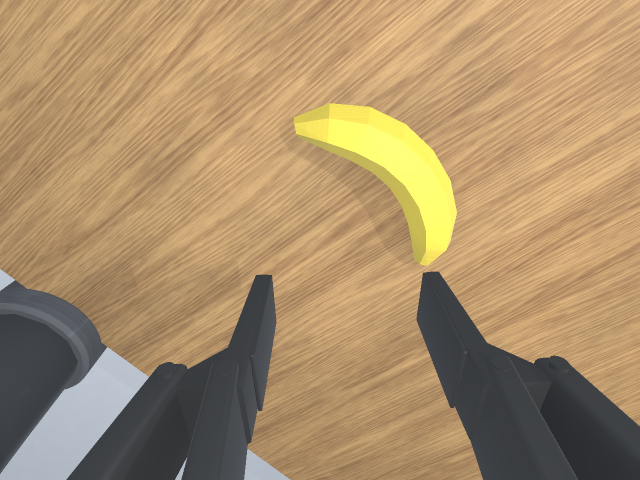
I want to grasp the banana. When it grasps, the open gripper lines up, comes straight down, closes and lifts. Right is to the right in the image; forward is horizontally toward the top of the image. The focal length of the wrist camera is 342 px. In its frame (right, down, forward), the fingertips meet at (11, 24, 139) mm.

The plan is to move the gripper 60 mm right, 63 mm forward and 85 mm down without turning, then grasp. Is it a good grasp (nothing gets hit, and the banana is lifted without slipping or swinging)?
No.

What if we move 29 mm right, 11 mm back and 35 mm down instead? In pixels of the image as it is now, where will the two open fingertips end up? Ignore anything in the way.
(340, 274) and (455, 272)

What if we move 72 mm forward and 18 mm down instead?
(268, 106) and (432, 103)

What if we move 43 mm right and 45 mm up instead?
(403, 392) and (606, 389)

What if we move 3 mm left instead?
(267, 299) and (412, 296)
